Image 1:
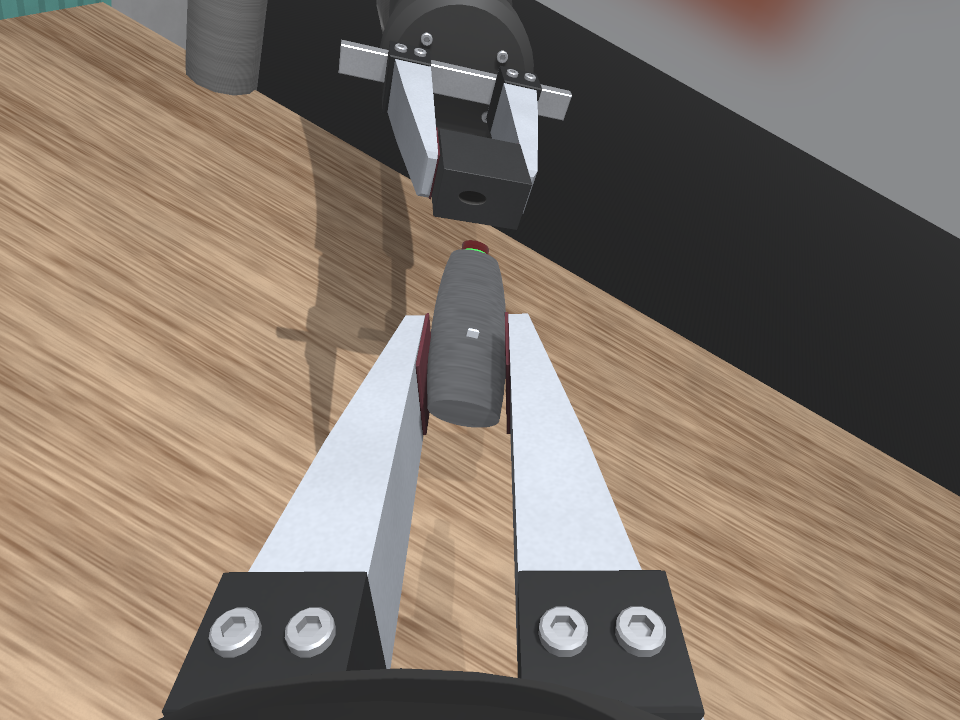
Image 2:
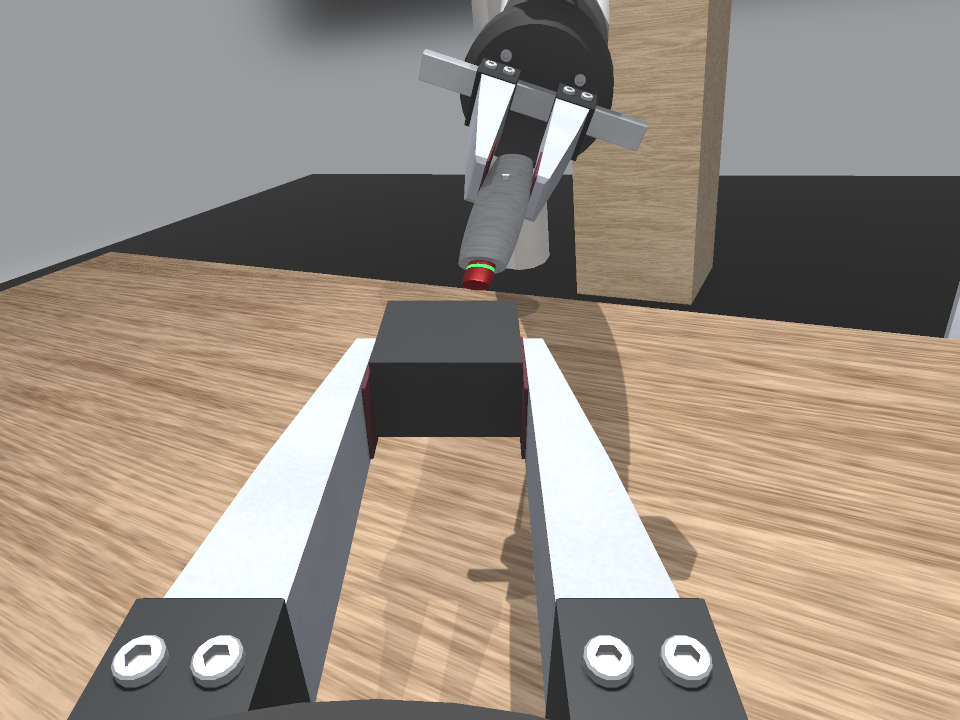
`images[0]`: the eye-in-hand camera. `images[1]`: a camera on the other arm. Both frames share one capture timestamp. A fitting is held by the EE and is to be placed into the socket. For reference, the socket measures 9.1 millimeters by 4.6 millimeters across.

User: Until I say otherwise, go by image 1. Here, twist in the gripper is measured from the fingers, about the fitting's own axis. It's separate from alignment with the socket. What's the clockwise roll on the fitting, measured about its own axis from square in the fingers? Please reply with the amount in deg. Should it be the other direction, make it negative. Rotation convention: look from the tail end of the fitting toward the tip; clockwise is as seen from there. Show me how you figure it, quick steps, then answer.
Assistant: Across its tip, its midline runs from (463,243) to (487,249)
Square in the fingers, that would run from (463,246) to (488,245)
So it's rolled about 15° clockwise
=> 15
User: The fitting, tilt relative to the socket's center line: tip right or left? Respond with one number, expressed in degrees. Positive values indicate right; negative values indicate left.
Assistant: 5
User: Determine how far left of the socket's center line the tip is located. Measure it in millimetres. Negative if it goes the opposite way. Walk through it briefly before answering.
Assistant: Tip at (475,246), socket at (472,198)
Gap along the axis ≈ 27.7 mm
Pushed straight in, it lands at (467,196)
Its miss has a component of 4.4 px left
Scale that way ≈ 3.02 px/mm
Offset = 4.4 / 3.02 = 1.5 mm
=> 1.5
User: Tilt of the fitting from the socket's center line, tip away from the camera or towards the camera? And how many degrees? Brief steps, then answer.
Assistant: Tip at (475,246)
50 mm back along its center line: (469,330)
If it were straight, that would be at (494,366)
The difference has a component of 35.2 px towards the camera
At about 2.97 px/mm, that's 35.2 / 2.97 = 11.9 mm
Its tail end leans asin(11.9 / 50) = 14° that way, so its tip points away from the camera
=> Away, 14°
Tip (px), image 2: (475,285)
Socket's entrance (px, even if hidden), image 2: (467,332)
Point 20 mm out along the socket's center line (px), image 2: (469,297)
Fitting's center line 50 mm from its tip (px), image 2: (502,200)
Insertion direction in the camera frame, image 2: [0.00, 0.52, -0.86]
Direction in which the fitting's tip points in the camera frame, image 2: [-0.17, 0.66, -0.73]
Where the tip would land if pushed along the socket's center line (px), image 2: (474,332)
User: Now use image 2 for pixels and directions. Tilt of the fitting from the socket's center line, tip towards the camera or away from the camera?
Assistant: Away
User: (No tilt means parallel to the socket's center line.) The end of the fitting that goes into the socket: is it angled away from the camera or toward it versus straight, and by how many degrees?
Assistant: Away from the camera, 11°
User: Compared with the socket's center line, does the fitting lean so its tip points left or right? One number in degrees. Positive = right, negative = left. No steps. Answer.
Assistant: -9
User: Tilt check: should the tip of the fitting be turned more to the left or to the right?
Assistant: right
